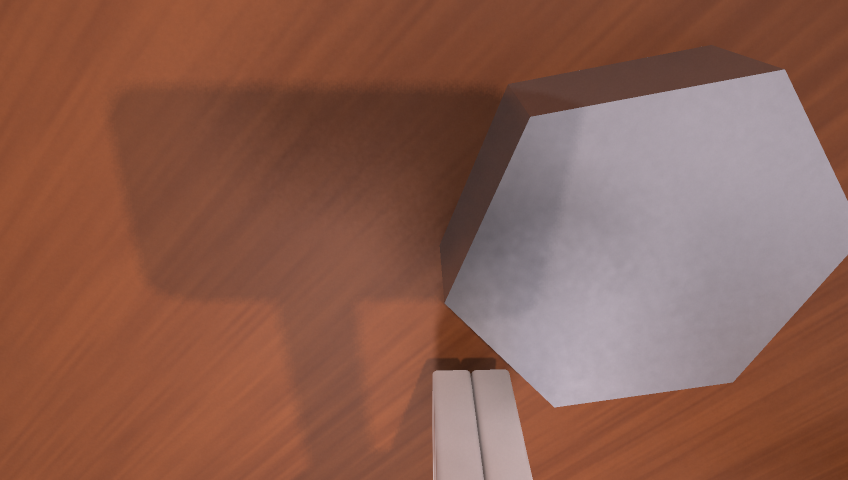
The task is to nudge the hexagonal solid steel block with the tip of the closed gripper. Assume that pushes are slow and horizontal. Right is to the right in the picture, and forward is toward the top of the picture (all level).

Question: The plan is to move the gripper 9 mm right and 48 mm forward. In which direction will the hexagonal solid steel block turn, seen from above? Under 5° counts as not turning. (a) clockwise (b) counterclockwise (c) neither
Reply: a
